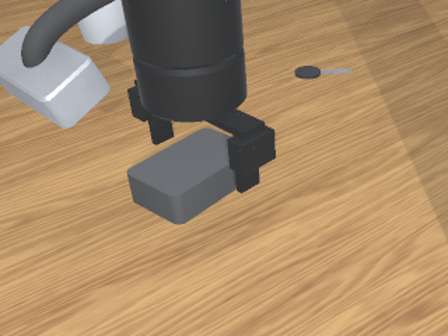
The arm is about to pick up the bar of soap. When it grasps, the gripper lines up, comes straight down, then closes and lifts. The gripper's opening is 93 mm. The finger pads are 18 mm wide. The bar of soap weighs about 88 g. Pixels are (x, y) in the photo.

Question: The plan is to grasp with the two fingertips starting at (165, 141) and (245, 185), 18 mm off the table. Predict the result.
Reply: It's held firmly, and lifts cleanly.
